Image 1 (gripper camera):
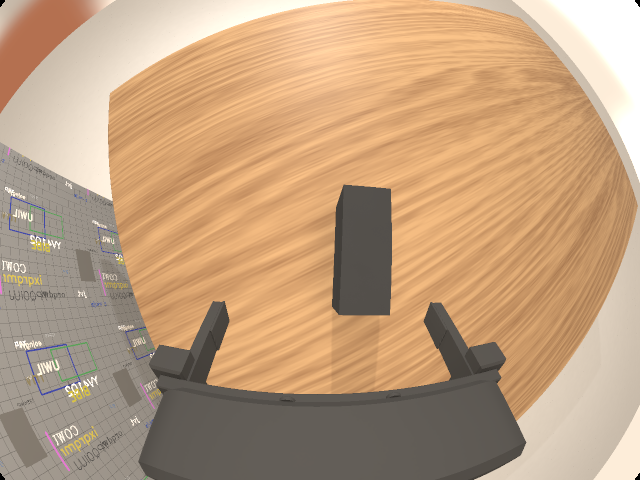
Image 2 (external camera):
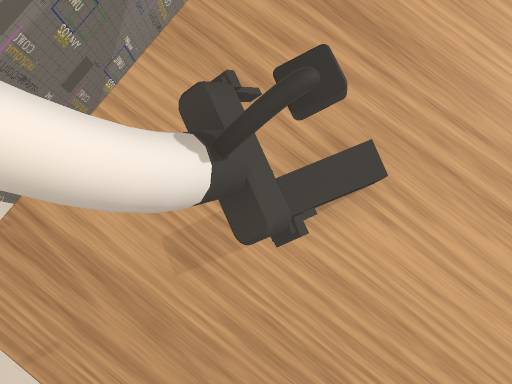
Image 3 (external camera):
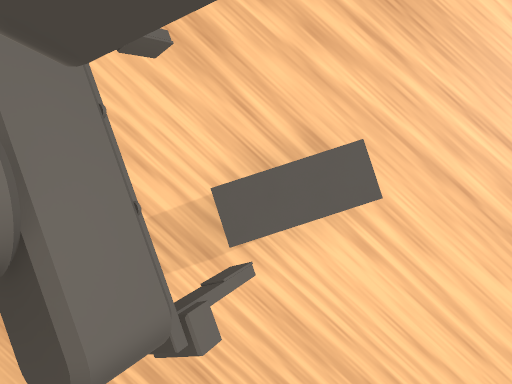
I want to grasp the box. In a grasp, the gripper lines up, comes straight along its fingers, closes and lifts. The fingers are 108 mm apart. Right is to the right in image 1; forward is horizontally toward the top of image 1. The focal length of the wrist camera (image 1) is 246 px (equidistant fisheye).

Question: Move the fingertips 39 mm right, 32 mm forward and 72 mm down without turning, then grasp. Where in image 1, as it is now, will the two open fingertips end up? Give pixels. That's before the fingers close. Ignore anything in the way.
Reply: (304, 262) and (428, 263)

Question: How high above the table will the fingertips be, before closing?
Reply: 48 mm

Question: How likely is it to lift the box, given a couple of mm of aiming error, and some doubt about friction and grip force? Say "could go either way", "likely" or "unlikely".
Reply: likely
